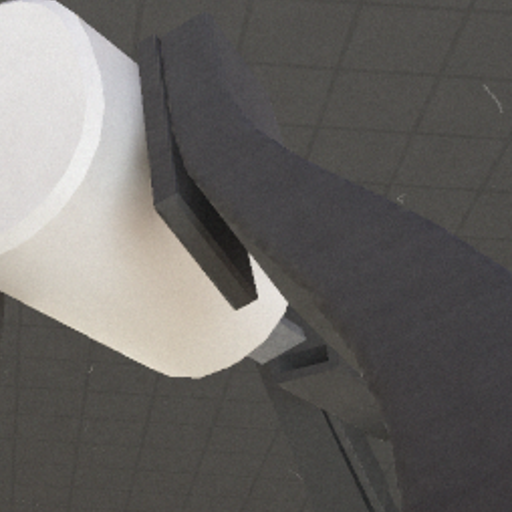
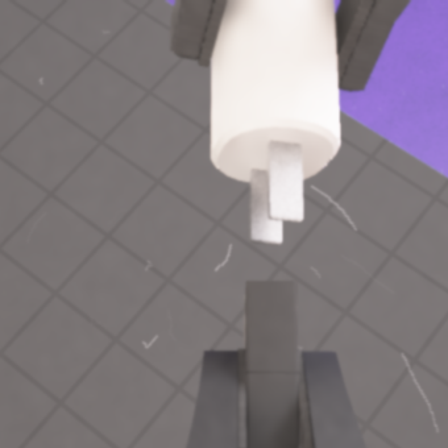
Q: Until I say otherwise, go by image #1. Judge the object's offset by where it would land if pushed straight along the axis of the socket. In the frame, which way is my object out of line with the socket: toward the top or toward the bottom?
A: bottom

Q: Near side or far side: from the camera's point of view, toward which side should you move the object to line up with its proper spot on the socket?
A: Far side

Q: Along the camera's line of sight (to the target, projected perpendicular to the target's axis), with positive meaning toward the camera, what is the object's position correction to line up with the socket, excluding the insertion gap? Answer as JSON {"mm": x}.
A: {"mm": -2}

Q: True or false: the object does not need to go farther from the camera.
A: False

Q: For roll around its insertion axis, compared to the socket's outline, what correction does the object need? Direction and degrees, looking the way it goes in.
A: Clockwise 14°
